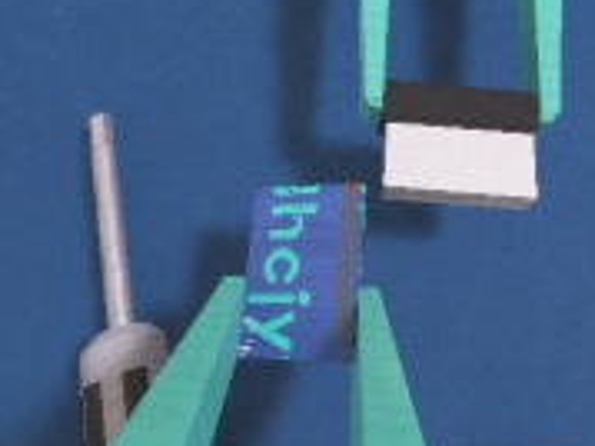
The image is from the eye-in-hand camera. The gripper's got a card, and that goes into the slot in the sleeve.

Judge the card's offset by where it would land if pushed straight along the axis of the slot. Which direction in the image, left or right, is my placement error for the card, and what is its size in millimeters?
Left, 31 mm
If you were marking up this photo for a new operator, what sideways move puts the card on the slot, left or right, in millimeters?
Right, 31 mm
